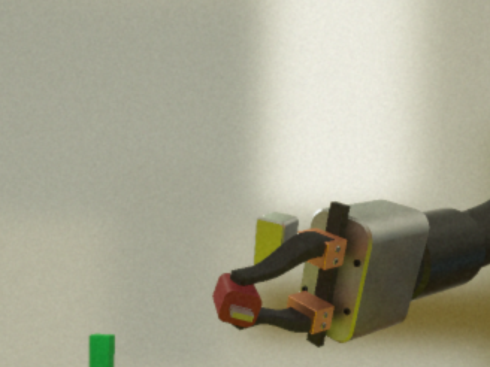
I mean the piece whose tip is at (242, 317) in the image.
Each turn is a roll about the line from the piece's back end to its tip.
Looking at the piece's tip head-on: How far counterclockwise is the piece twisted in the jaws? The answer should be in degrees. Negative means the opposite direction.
-14

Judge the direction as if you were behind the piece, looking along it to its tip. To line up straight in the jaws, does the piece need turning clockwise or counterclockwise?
clockwise
